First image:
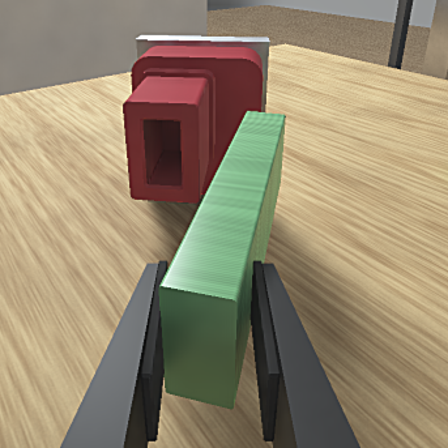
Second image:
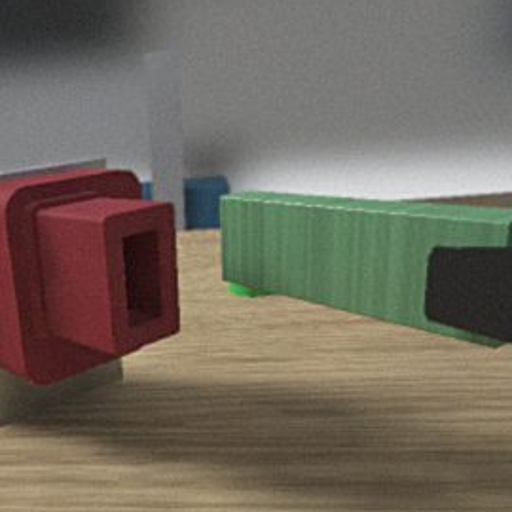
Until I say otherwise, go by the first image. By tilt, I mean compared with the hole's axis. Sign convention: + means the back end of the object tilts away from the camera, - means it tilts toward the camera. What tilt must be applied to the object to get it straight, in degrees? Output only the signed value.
-2

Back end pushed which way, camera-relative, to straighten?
Toward the camera.

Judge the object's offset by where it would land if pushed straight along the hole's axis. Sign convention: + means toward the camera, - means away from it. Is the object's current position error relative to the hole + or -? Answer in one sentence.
The error is +.

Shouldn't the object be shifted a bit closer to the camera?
No

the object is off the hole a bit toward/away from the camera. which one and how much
toward, 13.1 mm

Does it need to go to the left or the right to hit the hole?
left

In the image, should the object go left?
Yes

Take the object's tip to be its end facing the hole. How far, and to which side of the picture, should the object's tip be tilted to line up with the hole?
8° to the left

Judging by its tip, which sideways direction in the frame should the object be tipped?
Left

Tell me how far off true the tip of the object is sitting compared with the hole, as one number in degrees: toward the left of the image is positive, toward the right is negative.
-8°
